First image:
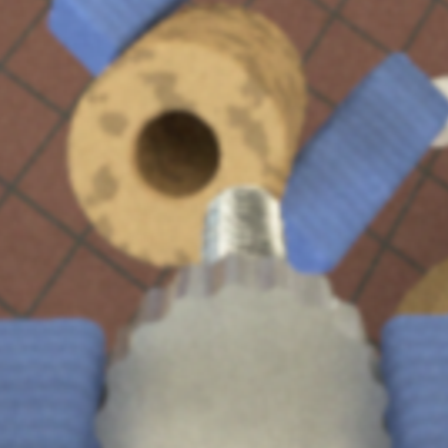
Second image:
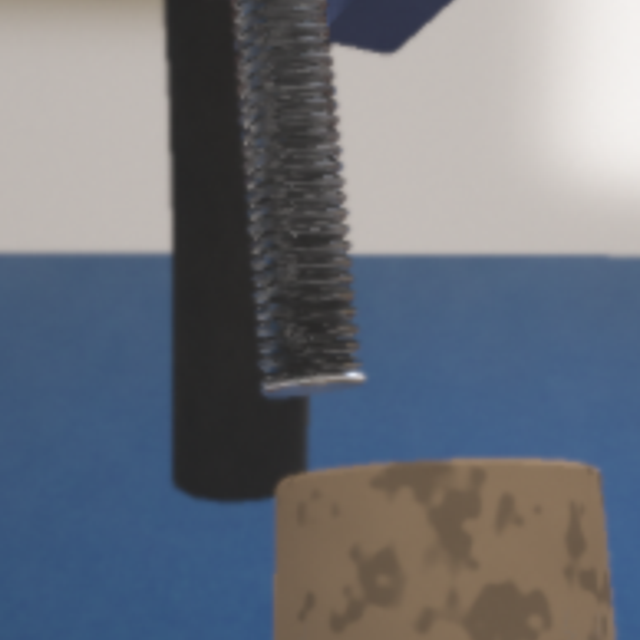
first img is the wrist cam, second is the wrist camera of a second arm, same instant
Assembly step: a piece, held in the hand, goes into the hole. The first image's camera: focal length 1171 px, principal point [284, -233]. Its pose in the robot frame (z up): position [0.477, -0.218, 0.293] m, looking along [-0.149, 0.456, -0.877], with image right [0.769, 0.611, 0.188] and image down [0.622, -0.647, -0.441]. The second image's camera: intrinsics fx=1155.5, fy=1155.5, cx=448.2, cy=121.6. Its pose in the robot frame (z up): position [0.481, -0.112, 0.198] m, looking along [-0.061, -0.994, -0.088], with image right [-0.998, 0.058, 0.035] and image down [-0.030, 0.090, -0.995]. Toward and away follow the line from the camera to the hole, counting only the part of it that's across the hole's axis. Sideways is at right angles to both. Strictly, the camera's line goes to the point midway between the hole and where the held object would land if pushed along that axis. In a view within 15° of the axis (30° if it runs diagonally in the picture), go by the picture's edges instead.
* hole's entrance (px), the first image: [177, 155]
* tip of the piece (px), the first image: [243, 223]
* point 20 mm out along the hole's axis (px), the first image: [137, 215]
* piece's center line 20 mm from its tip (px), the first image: [243, 301]
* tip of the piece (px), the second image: [313, 389]
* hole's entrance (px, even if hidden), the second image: [438, 477]
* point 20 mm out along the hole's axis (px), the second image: [429, 218]
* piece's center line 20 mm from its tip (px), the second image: [291, 134]
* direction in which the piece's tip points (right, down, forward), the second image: [0.13, 0.94, -0.30]
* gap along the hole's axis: 6.4 mm
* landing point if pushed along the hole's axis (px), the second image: [313, 480]
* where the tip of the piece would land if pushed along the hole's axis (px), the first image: [251, 203]
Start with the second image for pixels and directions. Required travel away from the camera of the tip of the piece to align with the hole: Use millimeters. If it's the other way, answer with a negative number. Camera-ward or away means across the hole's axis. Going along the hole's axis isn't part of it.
1.4
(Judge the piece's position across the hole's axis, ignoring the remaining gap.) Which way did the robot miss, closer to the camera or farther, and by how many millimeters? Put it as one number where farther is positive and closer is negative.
-1.4 mm
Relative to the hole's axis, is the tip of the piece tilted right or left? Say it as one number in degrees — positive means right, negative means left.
5
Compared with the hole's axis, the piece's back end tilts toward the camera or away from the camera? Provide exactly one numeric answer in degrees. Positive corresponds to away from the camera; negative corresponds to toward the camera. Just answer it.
-4
